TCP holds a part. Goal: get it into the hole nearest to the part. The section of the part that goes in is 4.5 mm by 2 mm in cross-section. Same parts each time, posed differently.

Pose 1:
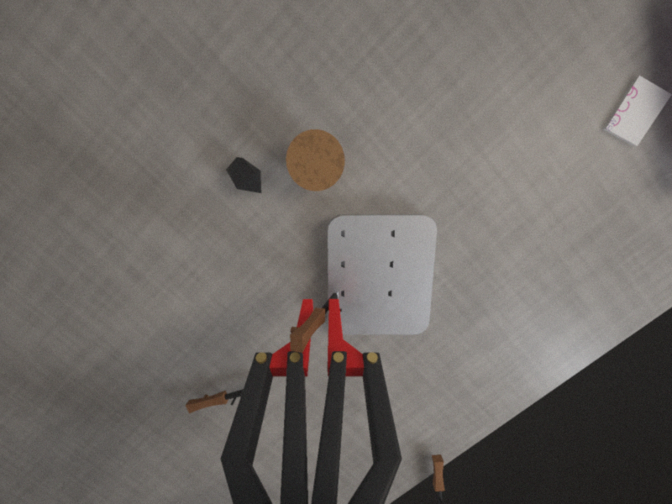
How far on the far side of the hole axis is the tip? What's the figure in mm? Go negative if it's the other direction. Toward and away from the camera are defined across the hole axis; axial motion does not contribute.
0

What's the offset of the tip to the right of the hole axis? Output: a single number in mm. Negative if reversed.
-4

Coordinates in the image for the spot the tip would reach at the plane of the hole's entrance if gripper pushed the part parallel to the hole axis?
[337, 293]

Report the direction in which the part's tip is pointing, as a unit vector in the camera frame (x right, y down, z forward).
[0.28, -0.18, 0.94]

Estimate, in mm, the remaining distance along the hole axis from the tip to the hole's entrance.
1 mm

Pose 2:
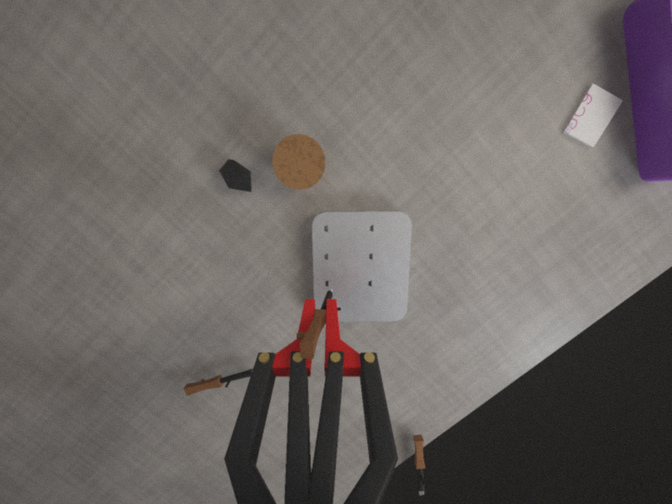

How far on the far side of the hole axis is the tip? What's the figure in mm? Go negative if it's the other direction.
-1

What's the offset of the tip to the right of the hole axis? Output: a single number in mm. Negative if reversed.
3

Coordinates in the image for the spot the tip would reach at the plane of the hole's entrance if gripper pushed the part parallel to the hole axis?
[331, 282]

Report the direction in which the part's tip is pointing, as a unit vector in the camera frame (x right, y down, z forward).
[0.15, -0.26, 0.95]

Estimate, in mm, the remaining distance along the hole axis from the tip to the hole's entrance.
16 mm

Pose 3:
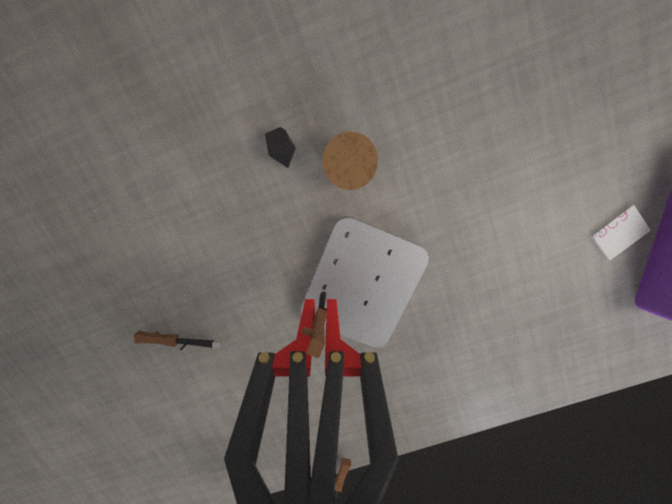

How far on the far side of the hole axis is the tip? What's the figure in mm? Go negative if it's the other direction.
0

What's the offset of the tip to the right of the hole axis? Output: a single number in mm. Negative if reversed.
0

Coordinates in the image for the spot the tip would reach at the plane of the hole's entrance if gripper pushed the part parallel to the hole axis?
[324, 287]

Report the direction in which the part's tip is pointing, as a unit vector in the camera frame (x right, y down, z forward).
[0.00, -0.23, 0.97]

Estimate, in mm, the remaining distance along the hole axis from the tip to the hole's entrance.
9 mm

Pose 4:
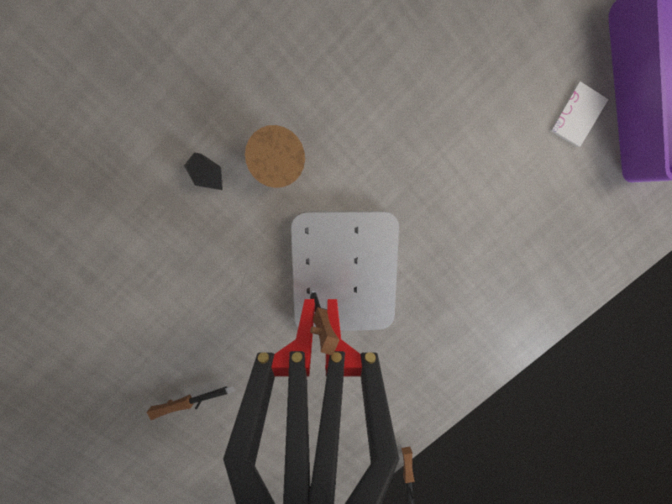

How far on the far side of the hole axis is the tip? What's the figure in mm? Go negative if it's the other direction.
1

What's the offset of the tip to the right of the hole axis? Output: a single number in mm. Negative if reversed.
3

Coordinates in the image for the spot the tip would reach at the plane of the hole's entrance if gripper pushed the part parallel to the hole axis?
[312, 292]

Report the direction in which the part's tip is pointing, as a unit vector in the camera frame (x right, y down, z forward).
[-0.21, -0.20, 0.96]

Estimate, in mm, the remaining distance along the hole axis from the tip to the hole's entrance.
1 mm

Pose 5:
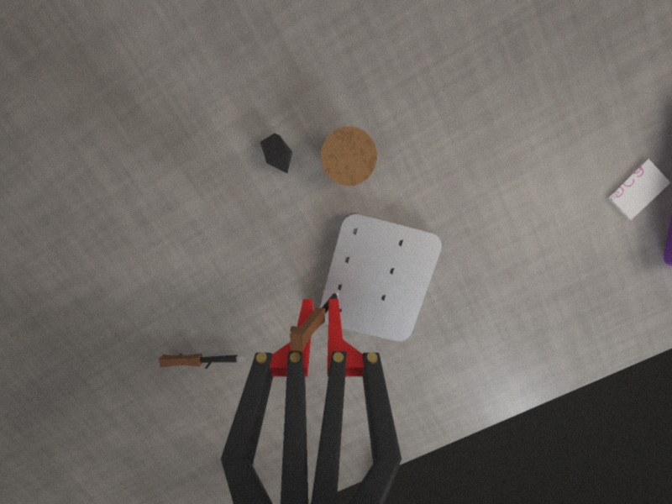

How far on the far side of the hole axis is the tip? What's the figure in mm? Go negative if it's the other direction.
2

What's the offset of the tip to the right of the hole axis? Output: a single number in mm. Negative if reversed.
-2

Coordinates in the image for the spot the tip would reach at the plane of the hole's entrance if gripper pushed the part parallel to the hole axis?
[337, 290]

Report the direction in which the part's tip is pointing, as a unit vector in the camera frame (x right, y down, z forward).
[0.28, -0.17, 0.94]

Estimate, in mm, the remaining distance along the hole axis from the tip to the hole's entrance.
9 mm

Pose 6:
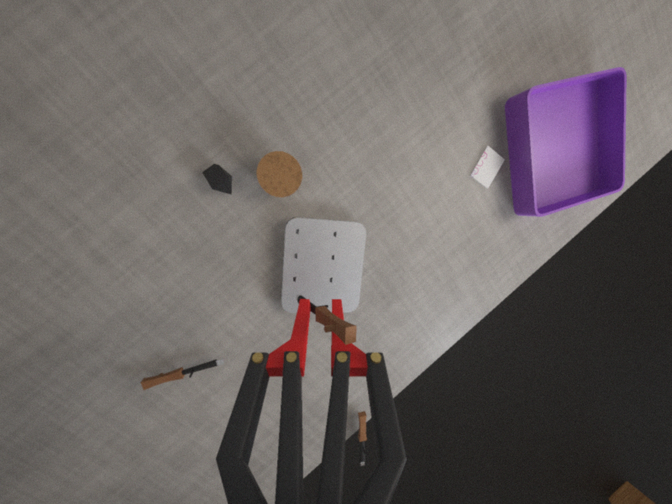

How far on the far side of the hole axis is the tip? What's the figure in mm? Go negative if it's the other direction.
-2

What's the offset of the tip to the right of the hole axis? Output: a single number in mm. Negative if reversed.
-1

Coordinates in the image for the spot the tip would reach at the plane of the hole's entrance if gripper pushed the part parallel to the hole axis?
[293, 276]

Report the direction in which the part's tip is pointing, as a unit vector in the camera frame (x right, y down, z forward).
[-0.51, -0.11, 0.85]

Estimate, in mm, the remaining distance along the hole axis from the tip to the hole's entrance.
Unclear from this far: about 34 to 57 mm. A closer look would settle it.

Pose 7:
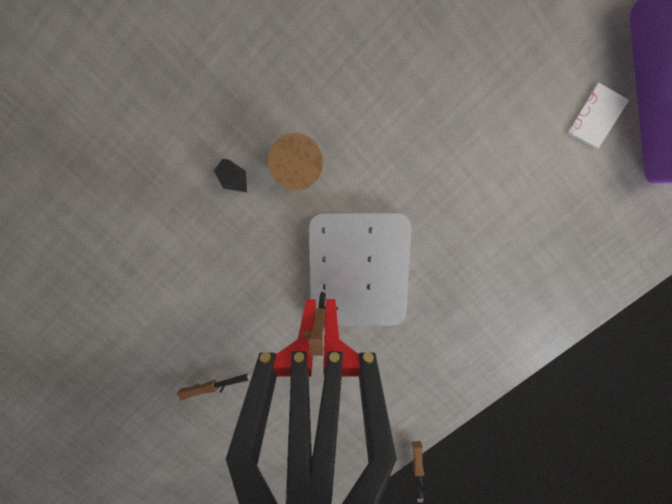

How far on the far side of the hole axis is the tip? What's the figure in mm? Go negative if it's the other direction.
0

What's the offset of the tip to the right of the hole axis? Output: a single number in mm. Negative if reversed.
0

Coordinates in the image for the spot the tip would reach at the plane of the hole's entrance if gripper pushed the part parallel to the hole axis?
[324, 286]

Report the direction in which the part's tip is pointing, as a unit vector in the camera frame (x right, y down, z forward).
[0.00, -0.21, 0.98]

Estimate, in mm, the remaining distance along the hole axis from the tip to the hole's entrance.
11 mm

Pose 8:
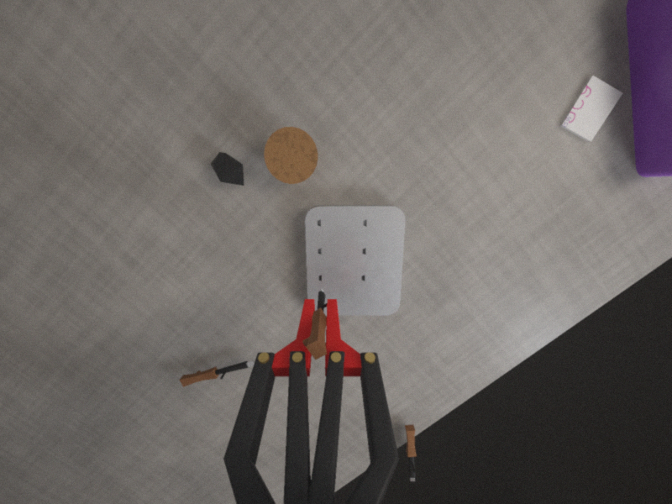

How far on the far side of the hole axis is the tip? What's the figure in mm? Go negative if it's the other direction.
3

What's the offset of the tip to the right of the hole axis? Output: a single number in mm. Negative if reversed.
3

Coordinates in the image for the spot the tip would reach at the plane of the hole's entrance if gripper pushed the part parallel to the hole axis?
[323, 281]

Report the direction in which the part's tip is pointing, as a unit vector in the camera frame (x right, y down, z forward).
[-0.01, -0.25, 0.97]

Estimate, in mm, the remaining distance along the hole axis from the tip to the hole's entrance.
17 mm
